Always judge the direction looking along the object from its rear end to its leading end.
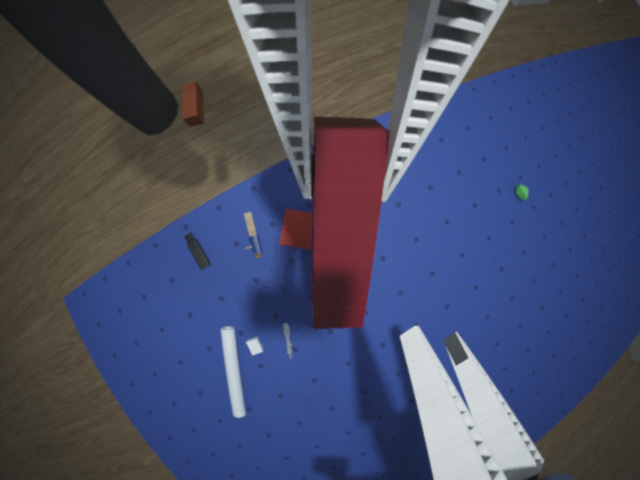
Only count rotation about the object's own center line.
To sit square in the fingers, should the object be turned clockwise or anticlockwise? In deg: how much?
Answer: 4.1° clockwise

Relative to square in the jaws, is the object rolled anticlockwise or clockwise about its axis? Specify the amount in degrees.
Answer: 4.1° anticlockwise
